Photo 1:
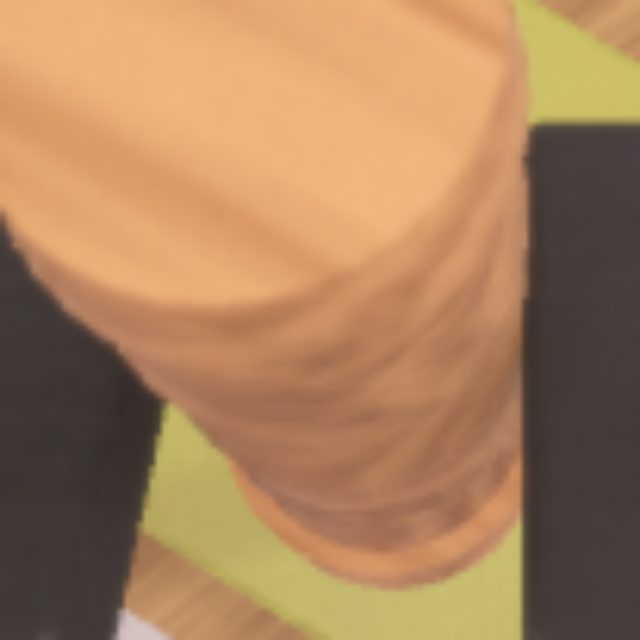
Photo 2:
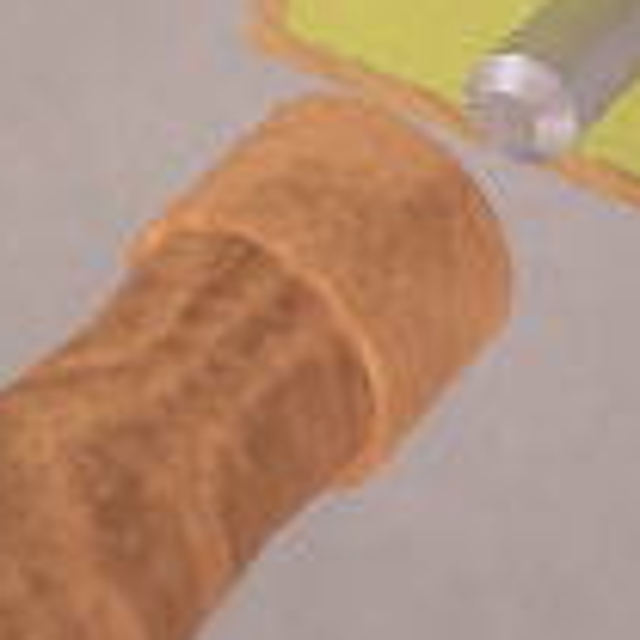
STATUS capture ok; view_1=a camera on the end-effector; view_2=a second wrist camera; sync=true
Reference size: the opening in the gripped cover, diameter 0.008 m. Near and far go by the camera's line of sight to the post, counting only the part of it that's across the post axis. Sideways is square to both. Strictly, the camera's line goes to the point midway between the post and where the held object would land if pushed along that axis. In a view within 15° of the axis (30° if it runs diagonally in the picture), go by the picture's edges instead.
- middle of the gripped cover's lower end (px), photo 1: (396, 429)
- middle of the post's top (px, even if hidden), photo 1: (390, 461)
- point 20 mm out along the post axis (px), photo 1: (398, 458)
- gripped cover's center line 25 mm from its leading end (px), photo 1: (371, 367)
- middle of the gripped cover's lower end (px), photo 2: (381, 221)
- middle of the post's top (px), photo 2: (507, 121)
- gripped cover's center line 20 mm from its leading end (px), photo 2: (185, 419)
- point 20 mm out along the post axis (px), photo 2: (352, 270)
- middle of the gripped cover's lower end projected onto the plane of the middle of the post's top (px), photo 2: (485, 123)
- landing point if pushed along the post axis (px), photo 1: (391, 434)
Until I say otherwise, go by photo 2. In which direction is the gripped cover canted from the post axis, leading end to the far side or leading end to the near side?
near side
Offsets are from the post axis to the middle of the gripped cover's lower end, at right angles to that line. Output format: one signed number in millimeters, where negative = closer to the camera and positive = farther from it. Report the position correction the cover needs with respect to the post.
-1.5
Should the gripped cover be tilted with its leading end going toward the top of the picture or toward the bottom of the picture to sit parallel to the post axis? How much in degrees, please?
1° down
